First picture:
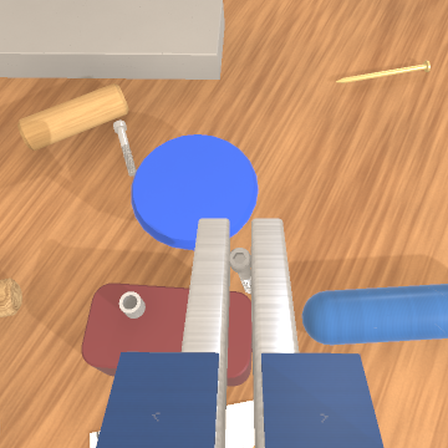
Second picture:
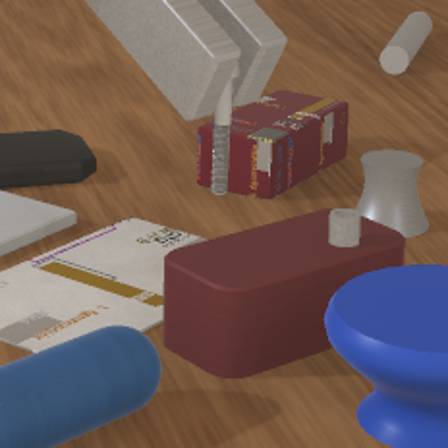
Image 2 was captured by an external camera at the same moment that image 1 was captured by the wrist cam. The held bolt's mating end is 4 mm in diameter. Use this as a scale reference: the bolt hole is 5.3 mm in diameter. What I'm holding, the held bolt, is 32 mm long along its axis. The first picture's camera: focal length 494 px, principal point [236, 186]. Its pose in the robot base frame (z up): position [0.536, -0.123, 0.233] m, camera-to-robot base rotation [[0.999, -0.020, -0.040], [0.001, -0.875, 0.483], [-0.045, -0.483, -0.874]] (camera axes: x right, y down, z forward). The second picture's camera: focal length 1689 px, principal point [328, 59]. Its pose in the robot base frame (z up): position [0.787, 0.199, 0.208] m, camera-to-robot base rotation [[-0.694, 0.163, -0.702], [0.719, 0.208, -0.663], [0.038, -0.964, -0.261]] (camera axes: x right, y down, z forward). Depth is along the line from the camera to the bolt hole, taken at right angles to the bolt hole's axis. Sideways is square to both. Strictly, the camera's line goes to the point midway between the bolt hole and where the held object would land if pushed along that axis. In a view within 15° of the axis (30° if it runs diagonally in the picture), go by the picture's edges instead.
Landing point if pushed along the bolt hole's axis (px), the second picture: [217, 255]
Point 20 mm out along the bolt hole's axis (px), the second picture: [348, 138]
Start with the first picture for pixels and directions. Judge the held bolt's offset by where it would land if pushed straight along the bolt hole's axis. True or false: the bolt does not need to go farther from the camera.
False
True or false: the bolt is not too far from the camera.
True
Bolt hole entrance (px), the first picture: [129, 302]
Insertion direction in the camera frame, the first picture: [0.04, 0.48, 0.87]
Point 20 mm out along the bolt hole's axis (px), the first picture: [115, 285]
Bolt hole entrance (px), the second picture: [345, 213]
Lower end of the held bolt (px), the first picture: [250, 288]
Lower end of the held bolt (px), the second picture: [219, 192]
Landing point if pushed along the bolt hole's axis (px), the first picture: [251, 301]
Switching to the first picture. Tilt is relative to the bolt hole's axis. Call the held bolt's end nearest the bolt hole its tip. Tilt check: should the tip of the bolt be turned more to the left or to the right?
left
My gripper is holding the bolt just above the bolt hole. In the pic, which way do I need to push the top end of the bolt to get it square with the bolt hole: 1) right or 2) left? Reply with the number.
1
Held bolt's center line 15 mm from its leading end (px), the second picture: [222, 129]
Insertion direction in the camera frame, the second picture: [-0.04, 0.96, 0.26]
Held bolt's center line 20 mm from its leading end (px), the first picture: [243, 270]
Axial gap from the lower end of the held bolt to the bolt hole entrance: 15.7 mm
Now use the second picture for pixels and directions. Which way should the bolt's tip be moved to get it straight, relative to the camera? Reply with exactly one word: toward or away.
away
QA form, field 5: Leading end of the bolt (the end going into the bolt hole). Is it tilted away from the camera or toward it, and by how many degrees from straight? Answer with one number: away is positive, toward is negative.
-4.8°
